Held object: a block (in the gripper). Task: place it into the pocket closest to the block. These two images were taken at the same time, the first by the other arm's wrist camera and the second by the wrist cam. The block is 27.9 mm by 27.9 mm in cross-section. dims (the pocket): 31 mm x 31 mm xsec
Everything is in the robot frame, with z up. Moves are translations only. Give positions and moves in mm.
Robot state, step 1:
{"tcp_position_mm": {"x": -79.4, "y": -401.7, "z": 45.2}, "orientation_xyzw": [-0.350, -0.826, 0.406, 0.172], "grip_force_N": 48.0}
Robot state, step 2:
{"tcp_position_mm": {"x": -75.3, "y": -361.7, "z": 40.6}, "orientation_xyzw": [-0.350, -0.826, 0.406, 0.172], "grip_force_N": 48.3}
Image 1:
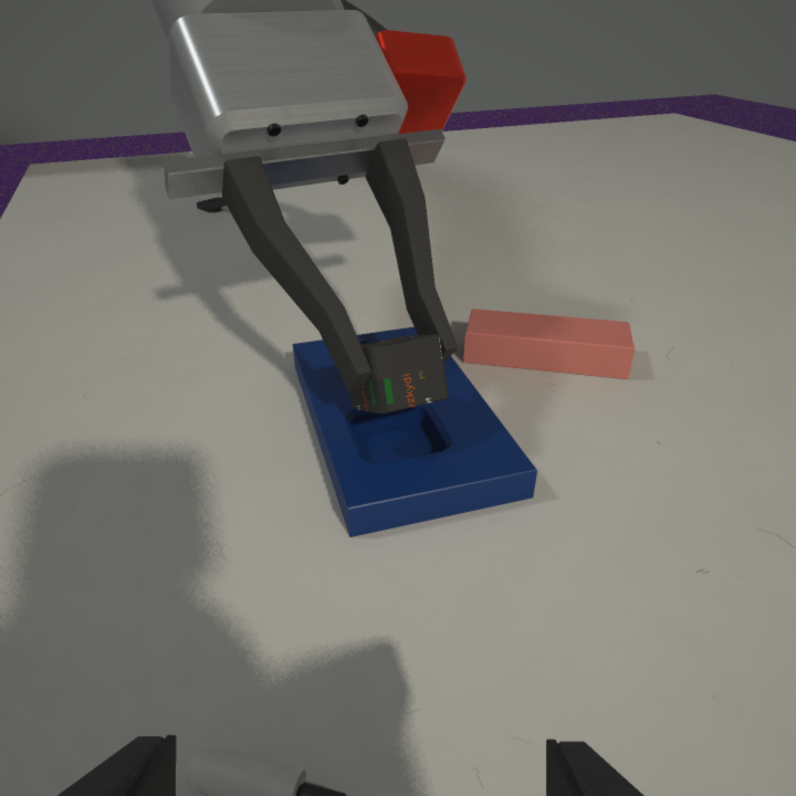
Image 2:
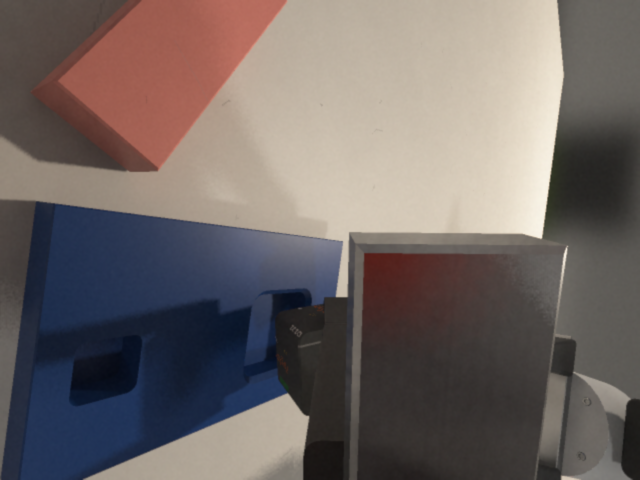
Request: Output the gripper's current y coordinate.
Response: -361.7
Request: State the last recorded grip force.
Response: 48.3 N
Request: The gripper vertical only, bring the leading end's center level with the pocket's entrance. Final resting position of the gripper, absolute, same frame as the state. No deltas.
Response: {"x": -75.3, "y": -361.7, "z": 27.4}
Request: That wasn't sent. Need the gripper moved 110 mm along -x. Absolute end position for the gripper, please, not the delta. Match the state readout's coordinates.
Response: {"x": -185.3, "y": -361.7, "z": 40.6}
